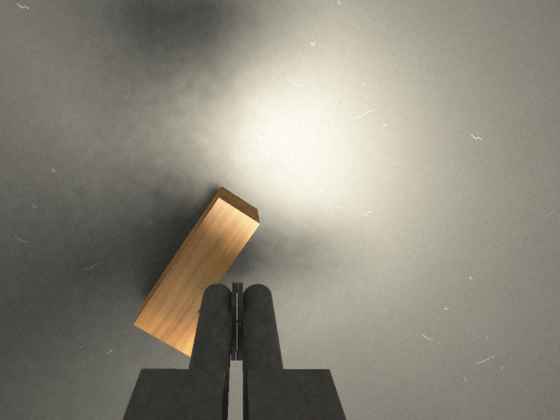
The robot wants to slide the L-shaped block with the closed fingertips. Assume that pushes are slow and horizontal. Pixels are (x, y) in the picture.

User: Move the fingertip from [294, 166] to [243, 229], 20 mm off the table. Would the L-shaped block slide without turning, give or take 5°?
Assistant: Yes.
